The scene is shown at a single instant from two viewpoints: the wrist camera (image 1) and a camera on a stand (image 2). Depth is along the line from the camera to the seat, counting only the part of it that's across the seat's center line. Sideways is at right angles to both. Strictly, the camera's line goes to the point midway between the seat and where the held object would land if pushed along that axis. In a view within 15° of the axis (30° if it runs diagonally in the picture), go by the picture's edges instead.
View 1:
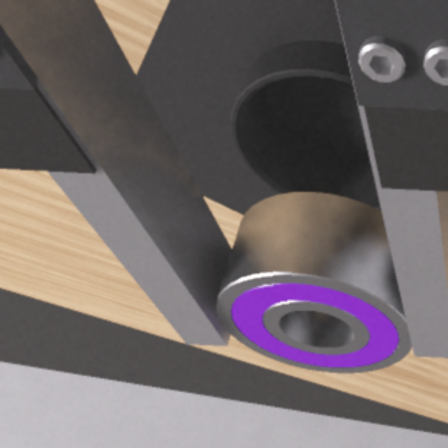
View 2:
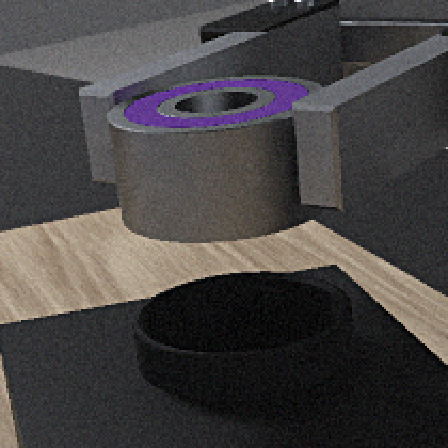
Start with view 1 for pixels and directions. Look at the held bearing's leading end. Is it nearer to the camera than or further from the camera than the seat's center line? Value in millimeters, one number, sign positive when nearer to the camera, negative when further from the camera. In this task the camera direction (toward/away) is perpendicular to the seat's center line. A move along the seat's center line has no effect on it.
-5.1
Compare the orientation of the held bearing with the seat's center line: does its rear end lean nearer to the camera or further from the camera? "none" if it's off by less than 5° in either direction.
none
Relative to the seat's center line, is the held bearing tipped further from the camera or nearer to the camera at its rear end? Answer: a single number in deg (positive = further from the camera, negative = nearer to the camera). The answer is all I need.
+1.1
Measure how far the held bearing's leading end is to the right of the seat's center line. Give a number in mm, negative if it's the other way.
+5.9
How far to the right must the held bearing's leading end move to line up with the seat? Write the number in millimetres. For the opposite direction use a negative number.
-5.9
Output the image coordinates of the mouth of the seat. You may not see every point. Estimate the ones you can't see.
(331, 153)
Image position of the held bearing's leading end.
(333, 254)
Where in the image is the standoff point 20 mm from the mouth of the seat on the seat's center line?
(316, 214)
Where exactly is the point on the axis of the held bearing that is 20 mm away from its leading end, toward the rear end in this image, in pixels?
(317, 326)
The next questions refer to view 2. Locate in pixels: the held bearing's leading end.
(226, 205)
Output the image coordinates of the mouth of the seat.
(241, 309)
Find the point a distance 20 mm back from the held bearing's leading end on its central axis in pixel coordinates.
(216, 106)
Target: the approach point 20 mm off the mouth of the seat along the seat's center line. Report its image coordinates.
(233, 221)
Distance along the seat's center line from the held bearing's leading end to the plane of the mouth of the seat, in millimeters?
26.0 mm
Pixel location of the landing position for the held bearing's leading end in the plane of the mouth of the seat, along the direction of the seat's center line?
(237, 323)
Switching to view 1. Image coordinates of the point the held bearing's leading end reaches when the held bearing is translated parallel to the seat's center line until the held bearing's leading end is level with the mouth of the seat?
(352, 173)
